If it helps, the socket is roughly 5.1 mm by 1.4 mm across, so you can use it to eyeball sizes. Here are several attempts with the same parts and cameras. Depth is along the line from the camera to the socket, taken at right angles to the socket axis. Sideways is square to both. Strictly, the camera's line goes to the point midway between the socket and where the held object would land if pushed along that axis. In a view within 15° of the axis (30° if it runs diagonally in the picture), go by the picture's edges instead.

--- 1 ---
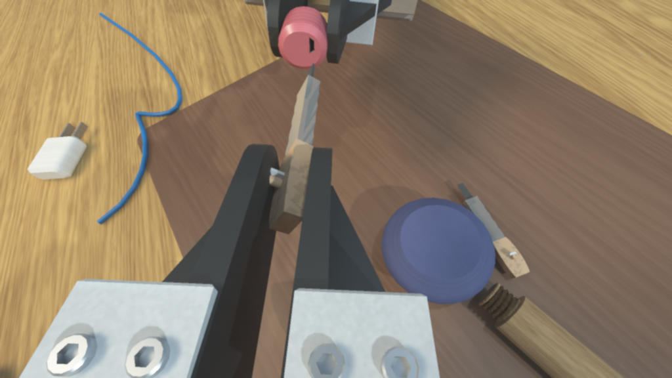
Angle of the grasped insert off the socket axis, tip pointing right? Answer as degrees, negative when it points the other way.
0

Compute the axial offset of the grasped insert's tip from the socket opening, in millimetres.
10

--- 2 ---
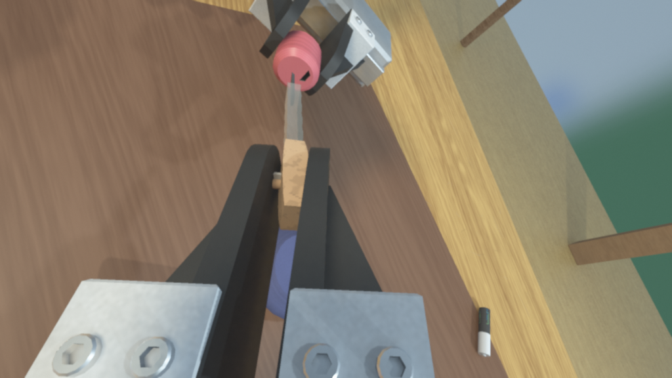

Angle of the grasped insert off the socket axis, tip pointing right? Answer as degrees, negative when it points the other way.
-6

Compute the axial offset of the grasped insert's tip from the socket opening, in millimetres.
7

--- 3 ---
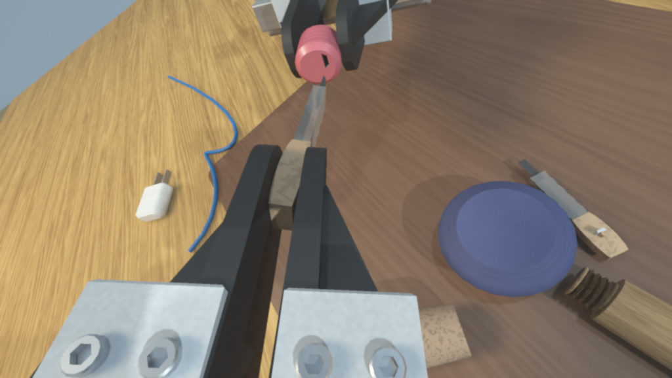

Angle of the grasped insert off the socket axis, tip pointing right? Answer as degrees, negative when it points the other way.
5

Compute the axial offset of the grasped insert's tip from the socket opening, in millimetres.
10

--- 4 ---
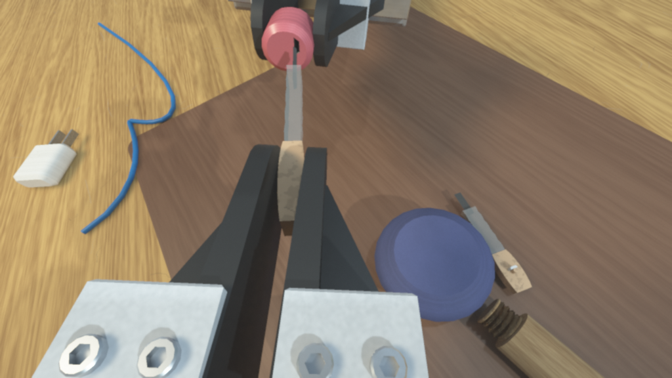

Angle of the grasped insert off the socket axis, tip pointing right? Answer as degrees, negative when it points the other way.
-9

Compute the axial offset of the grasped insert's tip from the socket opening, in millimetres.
5

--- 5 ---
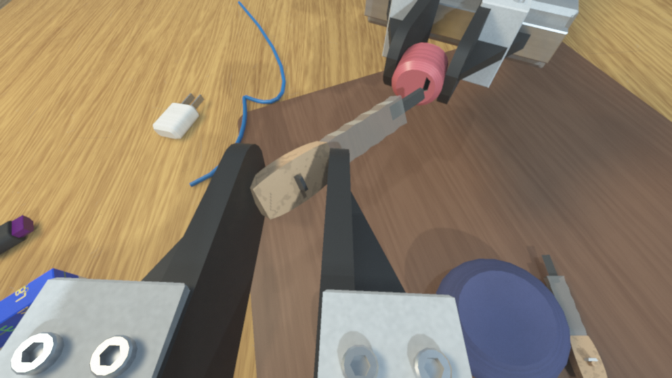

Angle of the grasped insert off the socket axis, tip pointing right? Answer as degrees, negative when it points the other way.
24

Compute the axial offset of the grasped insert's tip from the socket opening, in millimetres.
9

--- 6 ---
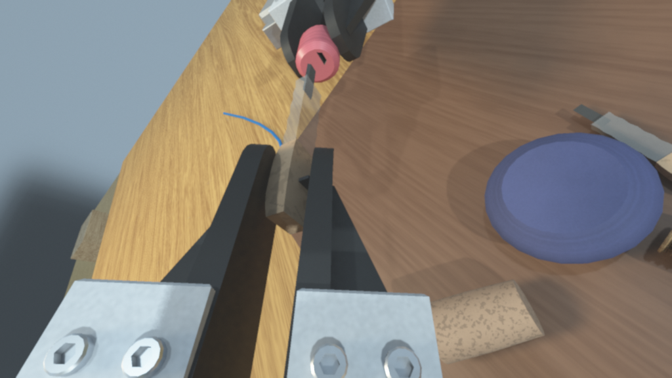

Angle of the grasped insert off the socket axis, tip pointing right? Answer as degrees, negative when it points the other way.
0

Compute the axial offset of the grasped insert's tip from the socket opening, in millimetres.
15

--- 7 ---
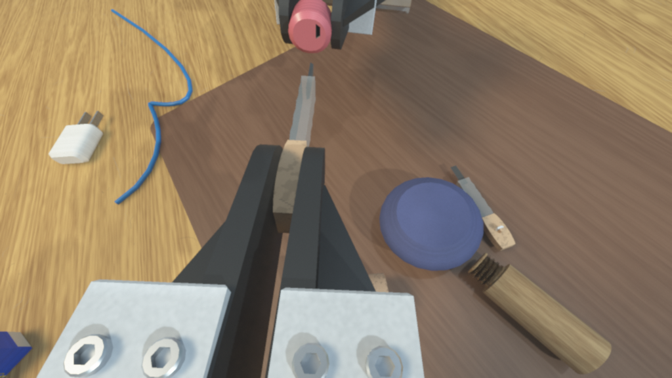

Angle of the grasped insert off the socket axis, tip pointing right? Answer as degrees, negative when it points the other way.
0

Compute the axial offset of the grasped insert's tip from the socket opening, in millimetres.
28

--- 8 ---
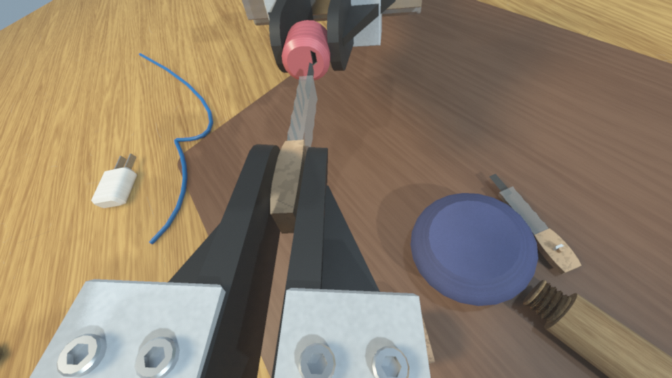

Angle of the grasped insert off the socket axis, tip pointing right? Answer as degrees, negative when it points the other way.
0

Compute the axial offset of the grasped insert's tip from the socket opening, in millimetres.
7
